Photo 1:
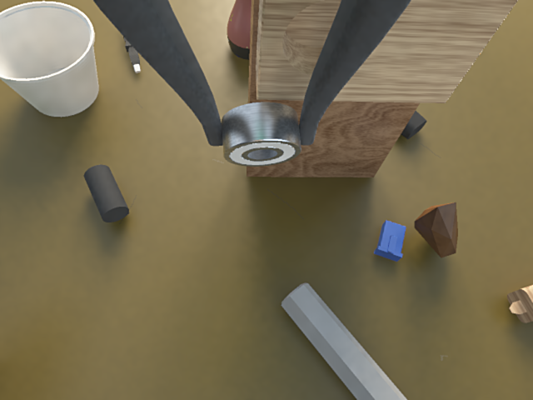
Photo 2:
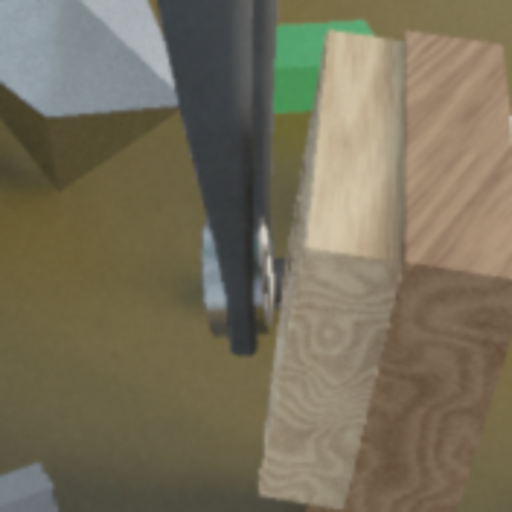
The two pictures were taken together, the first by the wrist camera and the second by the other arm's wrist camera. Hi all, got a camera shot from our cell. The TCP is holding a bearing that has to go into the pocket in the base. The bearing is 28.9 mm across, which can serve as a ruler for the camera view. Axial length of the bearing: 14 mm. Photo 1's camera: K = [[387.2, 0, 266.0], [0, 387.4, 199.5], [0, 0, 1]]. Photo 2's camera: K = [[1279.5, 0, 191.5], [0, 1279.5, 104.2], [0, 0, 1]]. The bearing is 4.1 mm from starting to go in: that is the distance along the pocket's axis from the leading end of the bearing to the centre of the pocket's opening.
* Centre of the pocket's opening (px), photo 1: (329, 41)
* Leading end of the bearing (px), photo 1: (259, 120)
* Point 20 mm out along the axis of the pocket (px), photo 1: (337, 91)
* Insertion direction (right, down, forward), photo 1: [-0.03, -0.89, 0.45]
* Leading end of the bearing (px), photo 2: (266, 275)
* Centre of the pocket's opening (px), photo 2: (295, 223)
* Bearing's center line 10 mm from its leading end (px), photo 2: (226, 278)
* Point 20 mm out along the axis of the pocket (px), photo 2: (204, 209)
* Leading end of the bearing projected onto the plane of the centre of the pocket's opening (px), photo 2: (283, 278)
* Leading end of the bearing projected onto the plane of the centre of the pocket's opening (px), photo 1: (259, 111)

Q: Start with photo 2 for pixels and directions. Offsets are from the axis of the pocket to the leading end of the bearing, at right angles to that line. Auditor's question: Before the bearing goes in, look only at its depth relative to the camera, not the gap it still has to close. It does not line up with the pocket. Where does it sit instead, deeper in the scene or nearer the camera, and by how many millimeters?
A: Deeper in the scene, 37 mm

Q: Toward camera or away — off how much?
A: 37 mm away from the camera.

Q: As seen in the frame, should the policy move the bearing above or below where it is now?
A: Above

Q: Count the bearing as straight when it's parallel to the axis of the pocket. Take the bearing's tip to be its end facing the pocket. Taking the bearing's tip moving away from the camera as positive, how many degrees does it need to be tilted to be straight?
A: 6°
